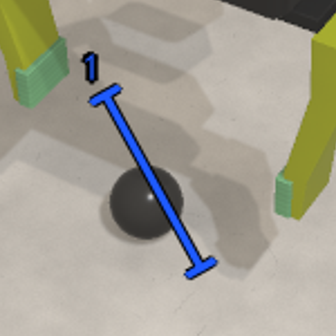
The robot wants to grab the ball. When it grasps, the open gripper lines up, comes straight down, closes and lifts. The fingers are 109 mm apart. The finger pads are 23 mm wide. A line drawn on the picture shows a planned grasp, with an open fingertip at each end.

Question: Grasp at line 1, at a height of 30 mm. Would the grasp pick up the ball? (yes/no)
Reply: no
